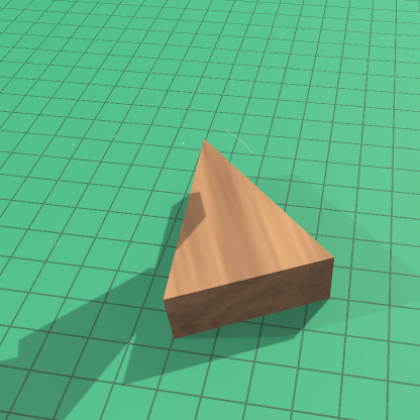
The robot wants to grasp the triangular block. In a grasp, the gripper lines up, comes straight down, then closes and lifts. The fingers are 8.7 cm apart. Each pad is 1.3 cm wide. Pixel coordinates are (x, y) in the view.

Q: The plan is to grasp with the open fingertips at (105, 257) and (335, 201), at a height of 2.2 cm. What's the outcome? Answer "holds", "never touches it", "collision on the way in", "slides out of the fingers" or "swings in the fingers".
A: holds
